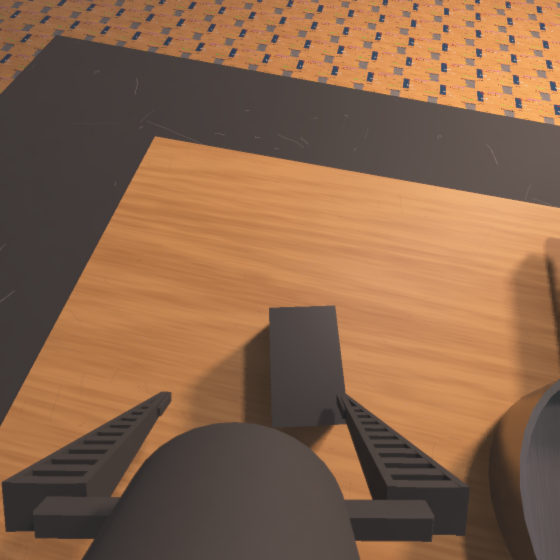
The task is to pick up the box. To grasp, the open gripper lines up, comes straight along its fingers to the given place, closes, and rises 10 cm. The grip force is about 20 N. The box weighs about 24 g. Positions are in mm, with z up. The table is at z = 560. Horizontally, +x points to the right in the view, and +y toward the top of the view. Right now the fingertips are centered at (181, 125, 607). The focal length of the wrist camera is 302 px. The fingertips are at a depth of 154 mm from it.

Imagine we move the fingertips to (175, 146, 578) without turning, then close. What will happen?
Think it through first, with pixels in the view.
Open fingertips: (181, 362) and (315, 364)
Their height above the table: 18 mm
Way in: a finger hits the box at (328, 383).
Answer: A finger hits the box on the way in.
